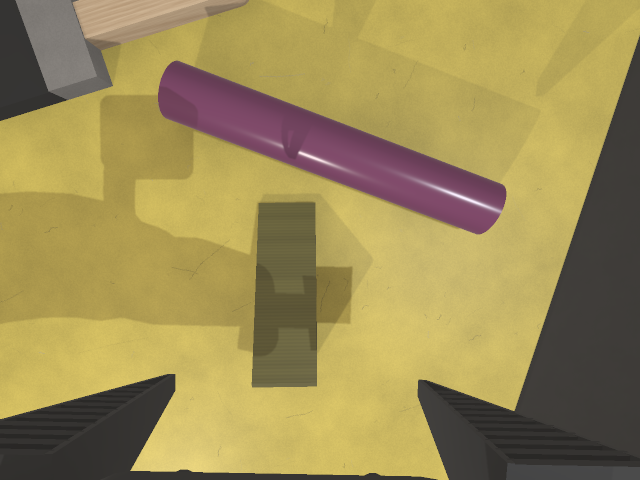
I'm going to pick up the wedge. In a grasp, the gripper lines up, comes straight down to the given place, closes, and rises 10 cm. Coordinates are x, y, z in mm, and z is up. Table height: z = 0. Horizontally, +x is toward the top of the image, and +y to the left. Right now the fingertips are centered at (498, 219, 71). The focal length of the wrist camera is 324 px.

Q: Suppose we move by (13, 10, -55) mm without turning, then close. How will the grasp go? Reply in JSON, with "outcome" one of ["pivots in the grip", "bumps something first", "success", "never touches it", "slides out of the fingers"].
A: {"outcome": "success"}
